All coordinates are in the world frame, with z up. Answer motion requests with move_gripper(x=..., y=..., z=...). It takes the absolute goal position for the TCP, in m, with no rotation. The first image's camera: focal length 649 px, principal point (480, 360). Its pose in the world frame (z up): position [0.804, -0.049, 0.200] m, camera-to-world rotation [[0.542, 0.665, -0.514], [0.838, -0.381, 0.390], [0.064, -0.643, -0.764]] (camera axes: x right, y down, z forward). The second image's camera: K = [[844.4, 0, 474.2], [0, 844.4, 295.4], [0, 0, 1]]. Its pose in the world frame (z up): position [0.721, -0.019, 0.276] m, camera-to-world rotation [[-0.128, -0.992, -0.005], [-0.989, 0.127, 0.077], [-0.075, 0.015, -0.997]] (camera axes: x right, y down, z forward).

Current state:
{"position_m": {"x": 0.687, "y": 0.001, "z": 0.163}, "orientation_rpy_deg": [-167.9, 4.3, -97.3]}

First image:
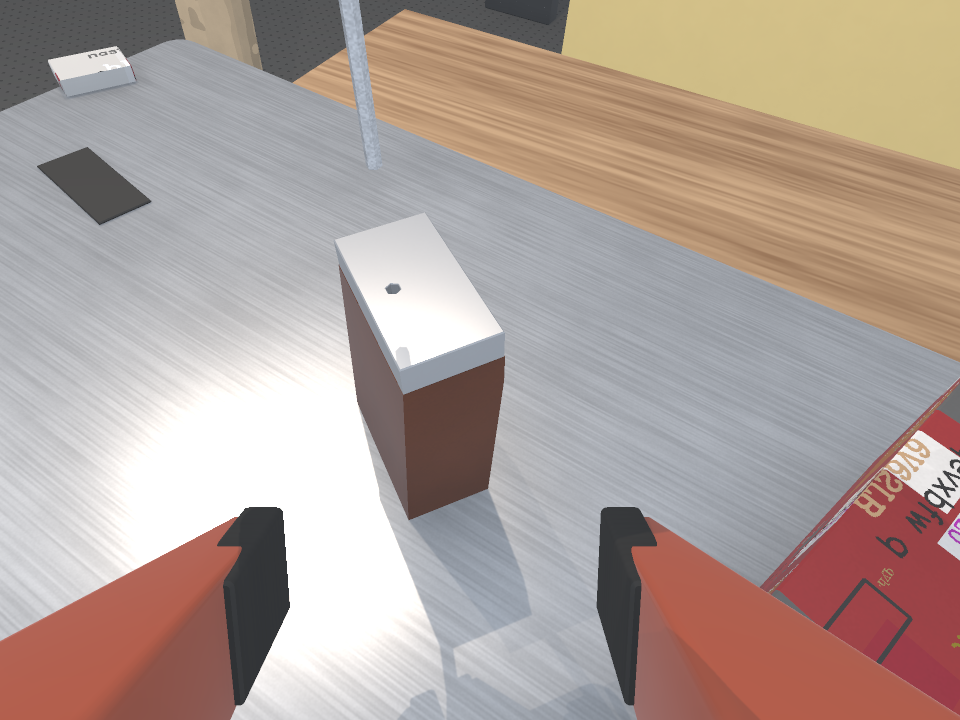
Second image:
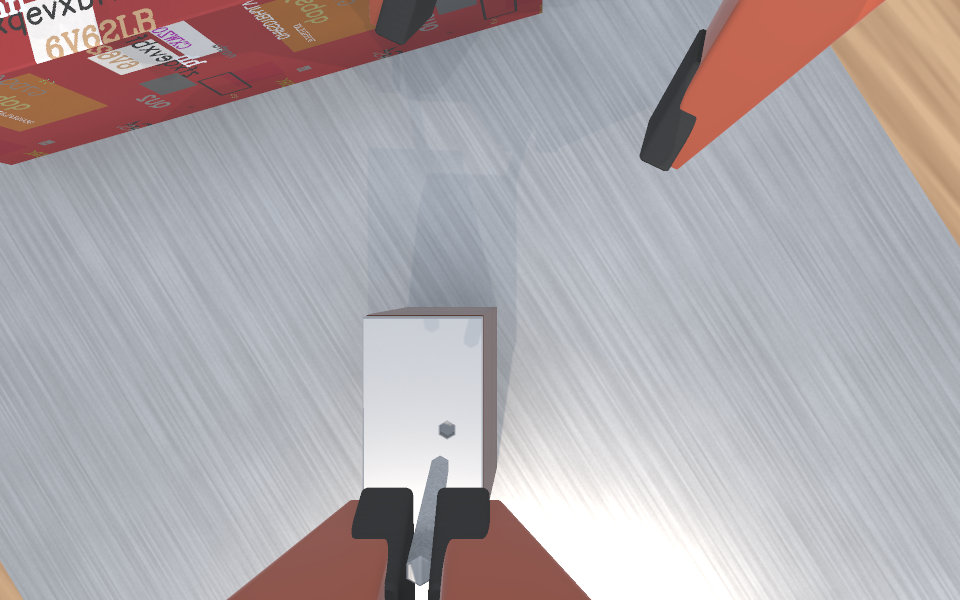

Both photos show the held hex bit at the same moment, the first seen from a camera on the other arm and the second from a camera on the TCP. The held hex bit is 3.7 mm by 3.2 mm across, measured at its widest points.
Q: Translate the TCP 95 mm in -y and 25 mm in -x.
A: move_gripper(x=0.662, y=-0.094, z=0.163)

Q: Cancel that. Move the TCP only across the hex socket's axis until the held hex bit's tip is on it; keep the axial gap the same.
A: move_gripper(x=0.687, y=0.001, z=0.163)
